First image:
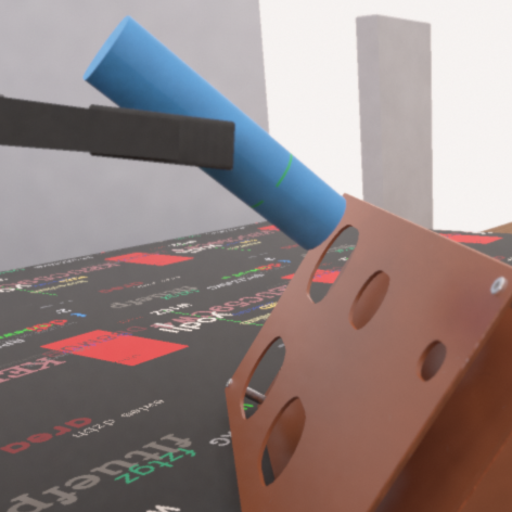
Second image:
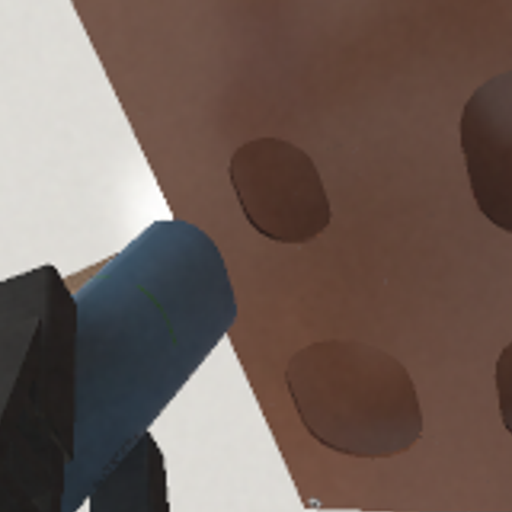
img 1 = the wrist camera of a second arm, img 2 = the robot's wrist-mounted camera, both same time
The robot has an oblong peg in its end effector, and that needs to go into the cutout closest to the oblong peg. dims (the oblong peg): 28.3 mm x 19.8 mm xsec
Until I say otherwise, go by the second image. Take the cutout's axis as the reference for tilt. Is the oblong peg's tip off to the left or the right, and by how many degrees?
The right, 11°
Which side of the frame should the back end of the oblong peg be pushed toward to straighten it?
Right
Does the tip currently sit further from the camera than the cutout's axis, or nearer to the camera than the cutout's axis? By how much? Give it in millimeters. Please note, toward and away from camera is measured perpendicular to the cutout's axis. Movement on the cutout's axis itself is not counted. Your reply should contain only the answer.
Further, 8 mm
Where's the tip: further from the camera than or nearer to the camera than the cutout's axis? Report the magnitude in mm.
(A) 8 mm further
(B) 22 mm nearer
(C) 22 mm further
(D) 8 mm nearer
A
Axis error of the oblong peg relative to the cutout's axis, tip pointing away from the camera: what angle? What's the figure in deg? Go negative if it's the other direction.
4
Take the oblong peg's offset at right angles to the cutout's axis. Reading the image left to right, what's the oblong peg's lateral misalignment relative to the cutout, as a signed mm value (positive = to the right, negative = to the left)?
-10 mm
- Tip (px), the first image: (319, 220)
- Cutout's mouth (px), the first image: (368, 299)
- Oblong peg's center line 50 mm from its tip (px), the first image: (185, 112)
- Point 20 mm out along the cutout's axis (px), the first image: (316, 267)
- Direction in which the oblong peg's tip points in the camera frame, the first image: [0.69, 0.48, 0.54]
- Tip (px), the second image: (187, 279)
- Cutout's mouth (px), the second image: (279, 193)
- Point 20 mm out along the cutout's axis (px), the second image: (256, 252)
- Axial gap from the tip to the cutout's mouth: 27 mm
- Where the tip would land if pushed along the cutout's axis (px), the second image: (226, 199)
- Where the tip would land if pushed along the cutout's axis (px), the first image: (389, 264)
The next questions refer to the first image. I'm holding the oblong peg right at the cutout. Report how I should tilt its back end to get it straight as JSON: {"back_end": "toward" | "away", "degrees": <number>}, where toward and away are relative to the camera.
{"back_end": "away", "degrees": 11}
